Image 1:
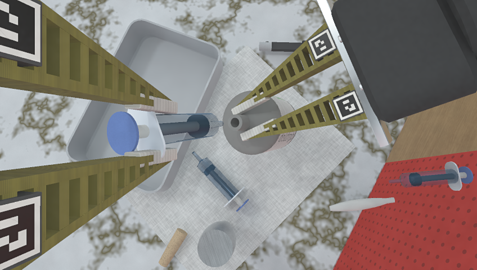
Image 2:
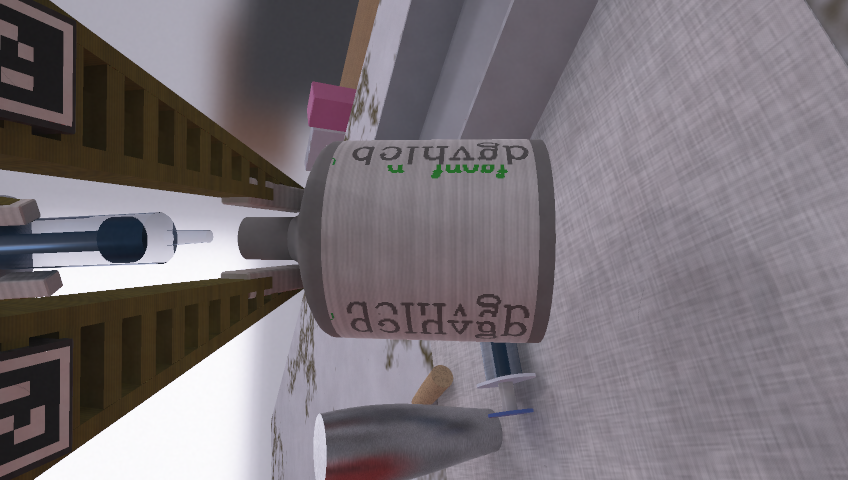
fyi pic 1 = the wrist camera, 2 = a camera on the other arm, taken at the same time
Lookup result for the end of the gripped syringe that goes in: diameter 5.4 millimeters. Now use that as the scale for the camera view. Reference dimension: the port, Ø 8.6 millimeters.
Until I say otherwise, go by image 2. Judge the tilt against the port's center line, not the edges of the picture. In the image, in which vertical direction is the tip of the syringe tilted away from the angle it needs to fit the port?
Up

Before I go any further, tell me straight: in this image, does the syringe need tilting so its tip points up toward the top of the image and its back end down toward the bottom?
No

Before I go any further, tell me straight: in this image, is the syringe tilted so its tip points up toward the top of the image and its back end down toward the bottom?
Yes

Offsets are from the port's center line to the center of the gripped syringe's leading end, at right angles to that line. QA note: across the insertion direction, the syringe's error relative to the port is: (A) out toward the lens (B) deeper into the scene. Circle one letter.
B

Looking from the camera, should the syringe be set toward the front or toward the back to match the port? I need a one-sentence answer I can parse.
It should be set toward the front.

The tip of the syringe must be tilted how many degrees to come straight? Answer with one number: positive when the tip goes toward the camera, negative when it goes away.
-2°

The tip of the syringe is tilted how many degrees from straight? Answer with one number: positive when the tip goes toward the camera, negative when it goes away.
+2°

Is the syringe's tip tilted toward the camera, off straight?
Yes.
